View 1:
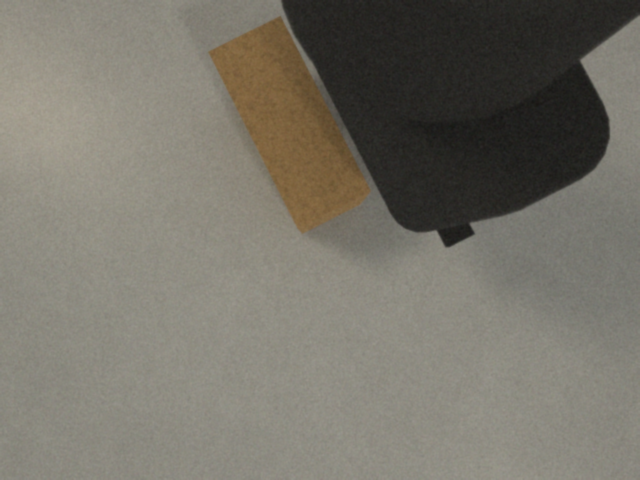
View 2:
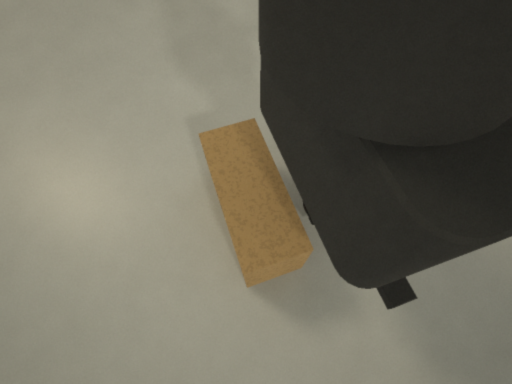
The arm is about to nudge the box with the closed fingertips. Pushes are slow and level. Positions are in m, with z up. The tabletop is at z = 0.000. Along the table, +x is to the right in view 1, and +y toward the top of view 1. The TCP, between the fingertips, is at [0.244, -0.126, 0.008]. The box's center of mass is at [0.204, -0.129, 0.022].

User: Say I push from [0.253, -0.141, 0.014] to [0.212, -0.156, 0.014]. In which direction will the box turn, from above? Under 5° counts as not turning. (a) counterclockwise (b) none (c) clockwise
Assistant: c
